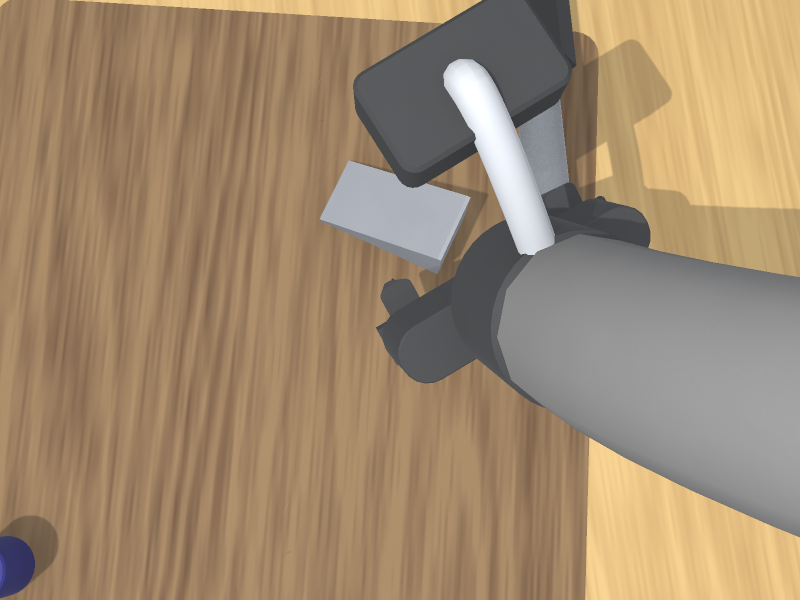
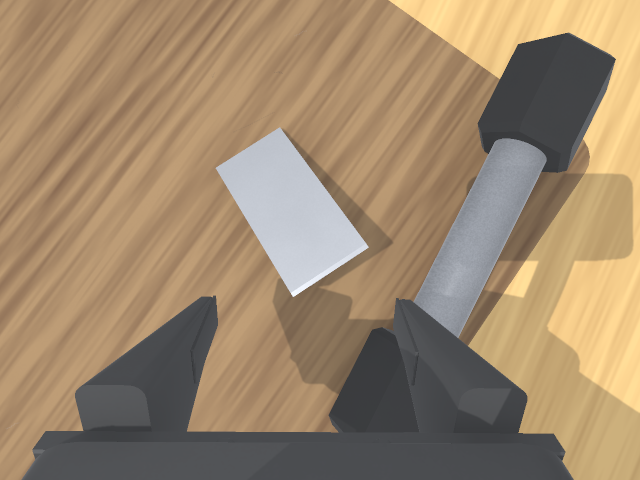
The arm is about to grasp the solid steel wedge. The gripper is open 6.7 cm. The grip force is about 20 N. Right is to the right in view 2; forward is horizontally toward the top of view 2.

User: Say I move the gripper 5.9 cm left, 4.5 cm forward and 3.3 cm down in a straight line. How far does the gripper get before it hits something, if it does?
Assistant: About 3.3 cm
